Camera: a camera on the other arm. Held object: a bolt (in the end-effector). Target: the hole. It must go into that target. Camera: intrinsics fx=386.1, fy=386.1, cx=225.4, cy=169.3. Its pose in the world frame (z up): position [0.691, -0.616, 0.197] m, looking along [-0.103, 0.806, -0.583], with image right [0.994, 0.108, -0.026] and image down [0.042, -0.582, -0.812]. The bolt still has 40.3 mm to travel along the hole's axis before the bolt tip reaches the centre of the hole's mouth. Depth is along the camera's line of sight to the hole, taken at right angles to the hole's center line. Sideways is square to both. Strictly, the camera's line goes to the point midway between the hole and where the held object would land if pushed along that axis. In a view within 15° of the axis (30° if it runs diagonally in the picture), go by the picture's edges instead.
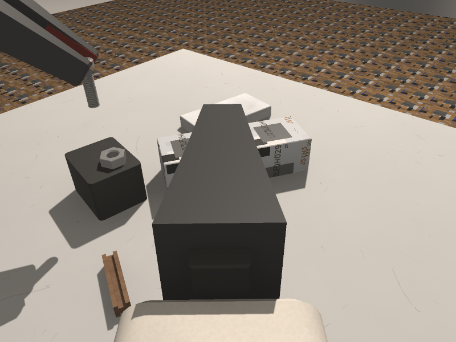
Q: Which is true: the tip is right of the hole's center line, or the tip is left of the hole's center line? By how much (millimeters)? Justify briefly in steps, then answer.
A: Tip at [94, 105], hole at [112, 153]
Gap along the axis ≈ 40.3 mm
Pushed straight in, it lands at [106, 154]
Its miss has a component of 6.0 px left
Scale that way ≈ 1.37 px/mm
Offset = 6.0 / 1.37 = 4.4 mm
So: left, 4.4 mm
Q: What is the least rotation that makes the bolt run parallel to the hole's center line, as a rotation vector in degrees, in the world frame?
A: [2, 1, 0]
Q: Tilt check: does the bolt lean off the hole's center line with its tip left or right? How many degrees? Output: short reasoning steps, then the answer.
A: Tip at [94, 105]
20 mm back along its center line: [87, 78]
If it were straight, that would be at [87, 78]
The difference has a component of 0.2 px right
At about 1.56 px/mm, that's 0.2 / 1.56 = 0.1 mm
Its rear end leans asin(0.1 / 20) = 0° that way
So: 0°
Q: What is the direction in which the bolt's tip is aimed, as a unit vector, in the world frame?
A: [0.01, -0.03, -1.00]
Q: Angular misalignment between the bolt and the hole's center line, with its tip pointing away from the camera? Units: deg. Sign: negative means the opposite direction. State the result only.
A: -2
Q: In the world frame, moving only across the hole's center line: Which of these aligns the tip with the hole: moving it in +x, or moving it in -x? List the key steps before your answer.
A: Move right ≈ 4.4 mm, along [0.89, 0.45, 0.00]
Move away from the camera ≈ -1.4 mm, along [-0.45, 0.89, 0.00]
x: 4.4 × 0.89 + -1.4 × -0.45 = 4.5 mm
So: +x
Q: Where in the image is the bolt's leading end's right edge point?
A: [99, 105]
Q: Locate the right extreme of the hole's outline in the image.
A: [118, 152]
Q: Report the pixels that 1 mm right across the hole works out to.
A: 1.4
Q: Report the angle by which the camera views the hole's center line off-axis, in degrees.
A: 59°
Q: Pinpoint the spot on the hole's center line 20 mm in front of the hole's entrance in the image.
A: [106, 130]
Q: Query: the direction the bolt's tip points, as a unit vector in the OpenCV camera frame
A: [0.03, 0.83, 0.56]
